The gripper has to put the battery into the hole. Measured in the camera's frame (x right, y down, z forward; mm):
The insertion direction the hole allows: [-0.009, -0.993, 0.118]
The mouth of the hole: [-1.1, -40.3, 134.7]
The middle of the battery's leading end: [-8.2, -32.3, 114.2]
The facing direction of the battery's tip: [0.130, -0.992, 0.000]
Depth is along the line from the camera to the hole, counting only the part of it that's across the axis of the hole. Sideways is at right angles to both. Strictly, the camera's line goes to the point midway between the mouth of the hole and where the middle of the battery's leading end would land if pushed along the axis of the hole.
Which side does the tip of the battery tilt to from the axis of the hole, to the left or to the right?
Right
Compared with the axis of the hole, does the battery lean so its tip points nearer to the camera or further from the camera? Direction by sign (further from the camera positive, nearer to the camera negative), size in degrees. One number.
-7
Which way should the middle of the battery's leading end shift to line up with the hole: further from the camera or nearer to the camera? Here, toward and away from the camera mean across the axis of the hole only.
Further
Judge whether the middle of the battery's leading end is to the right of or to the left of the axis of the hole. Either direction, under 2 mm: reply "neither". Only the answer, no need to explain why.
Left
